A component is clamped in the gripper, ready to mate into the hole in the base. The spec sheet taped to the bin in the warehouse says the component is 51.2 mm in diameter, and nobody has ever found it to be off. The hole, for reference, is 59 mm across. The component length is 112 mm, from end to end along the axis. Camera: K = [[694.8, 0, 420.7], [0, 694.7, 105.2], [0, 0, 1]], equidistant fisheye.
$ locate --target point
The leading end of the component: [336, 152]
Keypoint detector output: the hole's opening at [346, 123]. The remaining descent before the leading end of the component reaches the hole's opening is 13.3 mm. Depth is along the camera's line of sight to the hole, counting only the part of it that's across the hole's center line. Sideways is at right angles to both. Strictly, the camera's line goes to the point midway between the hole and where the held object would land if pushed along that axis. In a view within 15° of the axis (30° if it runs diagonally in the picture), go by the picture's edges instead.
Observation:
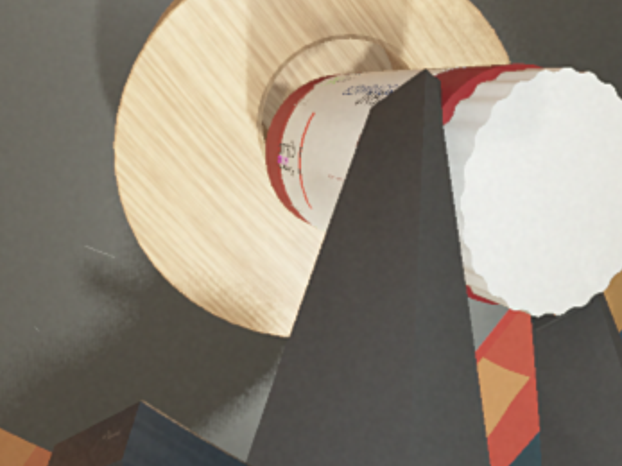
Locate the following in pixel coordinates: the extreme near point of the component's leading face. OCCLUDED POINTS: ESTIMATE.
[300, 92]
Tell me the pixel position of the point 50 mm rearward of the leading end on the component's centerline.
[410, 166]
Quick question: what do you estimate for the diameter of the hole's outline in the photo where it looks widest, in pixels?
168 px
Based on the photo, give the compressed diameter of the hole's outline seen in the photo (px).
157 px
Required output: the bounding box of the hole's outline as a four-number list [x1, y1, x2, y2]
[262, 40, 427, 201]
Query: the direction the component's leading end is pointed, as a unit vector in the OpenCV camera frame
[-0.50, -0.02, 0.87]
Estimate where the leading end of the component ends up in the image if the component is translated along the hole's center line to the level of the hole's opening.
[330, 139]
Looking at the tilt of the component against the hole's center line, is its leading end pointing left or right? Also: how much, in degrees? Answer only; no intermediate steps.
Left, 18°
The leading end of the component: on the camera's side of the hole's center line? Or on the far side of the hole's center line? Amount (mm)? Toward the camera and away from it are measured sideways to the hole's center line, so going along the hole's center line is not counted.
Far side, 2.1 mm
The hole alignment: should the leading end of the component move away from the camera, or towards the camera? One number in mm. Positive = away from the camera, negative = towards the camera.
-2.1
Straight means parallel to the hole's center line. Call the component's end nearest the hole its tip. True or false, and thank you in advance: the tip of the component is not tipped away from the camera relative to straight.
False
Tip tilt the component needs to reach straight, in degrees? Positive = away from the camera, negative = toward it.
-6°
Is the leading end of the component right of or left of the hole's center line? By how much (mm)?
Left, 7.8 mm
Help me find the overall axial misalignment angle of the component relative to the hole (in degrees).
19°
